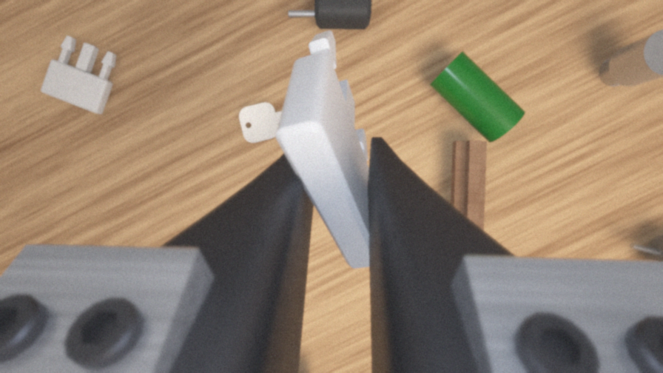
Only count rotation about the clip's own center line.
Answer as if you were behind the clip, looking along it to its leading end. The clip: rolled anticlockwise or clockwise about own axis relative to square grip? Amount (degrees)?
Anticlockwise, 17 degrees
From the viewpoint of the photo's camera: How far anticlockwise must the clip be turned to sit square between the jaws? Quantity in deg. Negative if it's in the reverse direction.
-17
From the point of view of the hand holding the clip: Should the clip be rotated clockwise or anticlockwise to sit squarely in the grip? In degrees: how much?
Clockwise, 17 degrees
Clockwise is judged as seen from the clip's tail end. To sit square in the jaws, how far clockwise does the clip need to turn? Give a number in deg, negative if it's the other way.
17
